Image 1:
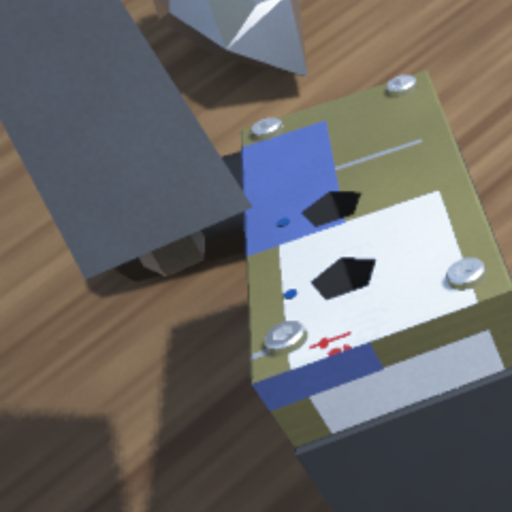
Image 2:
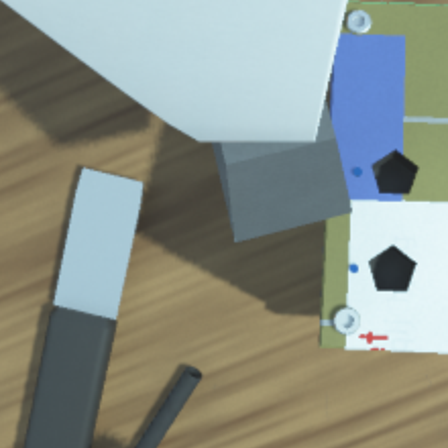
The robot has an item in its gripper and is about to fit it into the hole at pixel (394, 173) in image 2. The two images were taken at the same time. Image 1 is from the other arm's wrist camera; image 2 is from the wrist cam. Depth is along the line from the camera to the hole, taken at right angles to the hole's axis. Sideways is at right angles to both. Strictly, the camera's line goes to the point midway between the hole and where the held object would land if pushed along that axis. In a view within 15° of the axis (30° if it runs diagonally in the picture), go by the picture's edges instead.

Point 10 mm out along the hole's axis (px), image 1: (305, 155)
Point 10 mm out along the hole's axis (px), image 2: (398, 165)
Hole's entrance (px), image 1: (332, 207)
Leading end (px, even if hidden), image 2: (279, 171)
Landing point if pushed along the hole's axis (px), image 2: (279, 172)
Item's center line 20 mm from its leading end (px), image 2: (275, 148)

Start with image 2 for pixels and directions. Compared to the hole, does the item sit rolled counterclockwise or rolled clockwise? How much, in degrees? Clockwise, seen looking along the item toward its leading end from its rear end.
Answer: Counterclockwise, 17°

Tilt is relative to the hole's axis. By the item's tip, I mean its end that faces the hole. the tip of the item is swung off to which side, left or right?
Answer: left
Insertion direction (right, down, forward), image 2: [0.00, 0.22, 0.98]
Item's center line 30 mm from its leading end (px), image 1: (75, 81)
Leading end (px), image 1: (178, 258)
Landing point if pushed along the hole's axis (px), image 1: (180, 260)

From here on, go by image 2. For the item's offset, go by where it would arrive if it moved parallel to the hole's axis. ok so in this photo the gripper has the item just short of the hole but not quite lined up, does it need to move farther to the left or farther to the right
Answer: farther to the right

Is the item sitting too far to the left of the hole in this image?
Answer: Yes

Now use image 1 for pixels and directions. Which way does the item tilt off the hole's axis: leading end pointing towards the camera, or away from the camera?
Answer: Towards

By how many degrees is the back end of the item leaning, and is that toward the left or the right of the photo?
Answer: 3°, toward the right.

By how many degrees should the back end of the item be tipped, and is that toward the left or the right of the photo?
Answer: 3°, toward the left.
